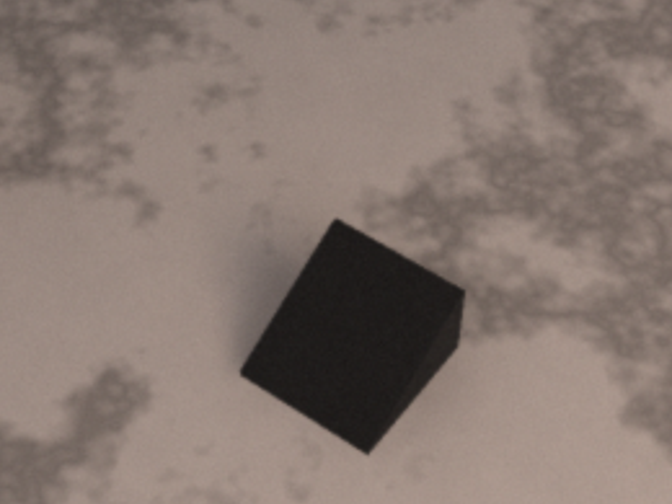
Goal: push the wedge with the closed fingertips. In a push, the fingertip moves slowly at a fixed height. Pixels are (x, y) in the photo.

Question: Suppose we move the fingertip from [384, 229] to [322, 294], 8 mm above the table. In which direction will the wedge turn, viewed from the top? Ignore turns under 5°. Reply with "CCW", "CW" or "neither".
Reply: CCW
